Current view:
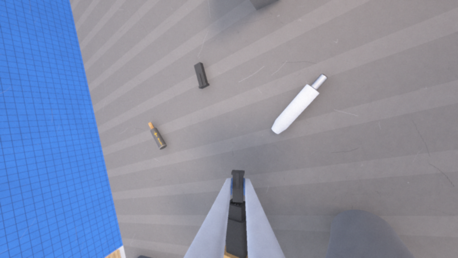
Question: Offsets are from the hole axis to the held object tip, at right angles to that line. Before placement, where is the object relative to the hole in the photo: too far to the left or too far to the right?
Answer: It's too far to the right.

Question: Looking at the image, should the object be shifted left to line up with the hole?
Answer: Yes
